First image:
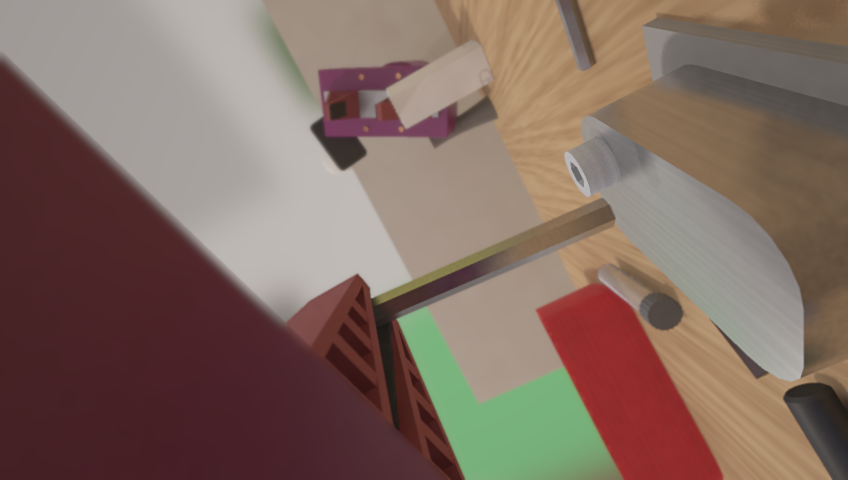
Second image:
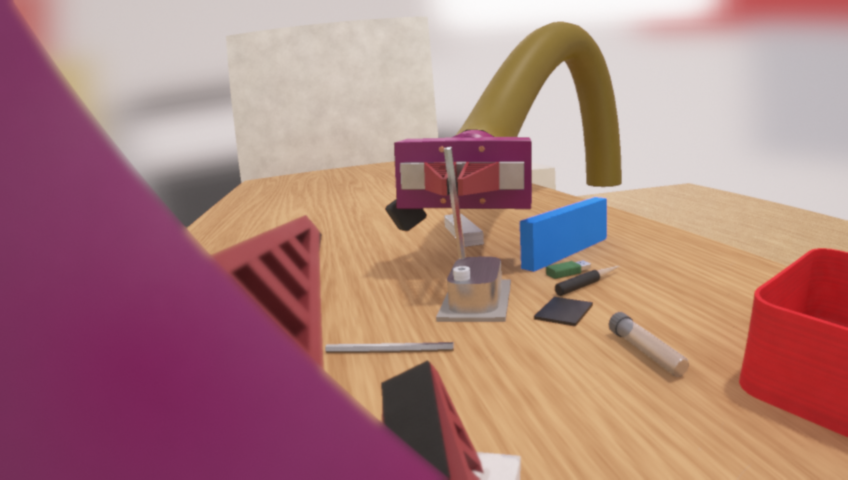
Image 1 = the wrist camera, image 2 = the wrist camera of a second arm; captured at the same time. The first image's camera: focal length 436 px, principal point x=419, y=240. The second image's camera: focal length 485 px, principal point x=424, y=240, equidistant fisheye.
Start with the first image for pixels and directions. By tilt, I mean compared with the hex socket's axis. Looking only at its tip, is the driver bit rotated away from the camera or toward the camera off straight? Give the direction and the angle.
Away from the camera, 2°
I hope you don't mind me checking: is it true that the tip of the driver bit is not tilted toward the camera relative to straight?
Yes
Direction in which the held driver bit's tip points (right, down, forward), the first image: [0.91, -0.41, -0.12]
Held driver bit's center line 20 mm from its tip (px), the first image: x=512, y=253
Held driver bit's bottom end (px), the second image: x=462, y=258
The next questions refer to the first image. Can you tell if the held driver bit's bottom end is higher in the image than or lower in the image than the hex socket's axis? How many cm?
1.0 cm lower
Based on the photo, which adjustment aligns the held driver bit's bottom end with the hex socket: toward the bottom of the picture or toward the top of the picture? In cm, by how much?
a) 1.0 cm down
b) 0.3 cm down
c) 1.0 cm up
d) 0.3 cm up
c
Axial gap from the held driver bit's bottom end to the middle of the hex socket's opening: 0.2 cm
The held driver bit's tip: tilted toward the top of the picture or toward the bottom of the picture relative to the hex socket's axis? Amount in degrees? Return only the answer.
3 degrees down
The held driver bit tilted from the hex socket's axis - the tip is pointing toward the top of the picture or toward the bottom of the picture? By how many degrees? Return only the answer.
3 degrees down
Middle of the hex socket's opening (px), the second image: x=461, y=269
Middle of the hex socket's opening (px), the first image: x=577, y=174
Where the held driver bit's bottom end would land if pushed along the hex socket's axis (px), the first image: x=619, y=206
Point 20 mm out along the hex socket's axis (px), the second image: x=459, y=242
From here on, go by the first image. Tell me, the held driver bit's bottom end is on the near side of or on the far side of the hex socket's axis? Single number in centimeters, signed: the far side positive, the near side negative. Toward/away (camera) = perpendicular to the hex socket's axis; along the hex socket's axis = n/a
-1.7
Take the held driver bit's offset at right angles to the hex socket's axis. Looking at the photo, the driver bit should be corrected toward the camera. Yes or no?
No
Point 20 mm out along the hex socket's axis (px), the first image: x=499, y=213
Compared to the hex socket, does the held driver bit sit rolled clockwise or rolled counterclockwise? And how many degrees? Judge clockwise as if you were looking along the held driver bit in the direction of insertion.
2 degrees counterclockwise
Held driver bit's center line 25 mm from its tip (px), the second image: x=458, y=226
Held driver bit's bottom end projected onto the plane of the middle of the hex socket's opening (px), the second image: x=462, y=260
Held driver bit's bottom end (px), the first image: x=609, y=211
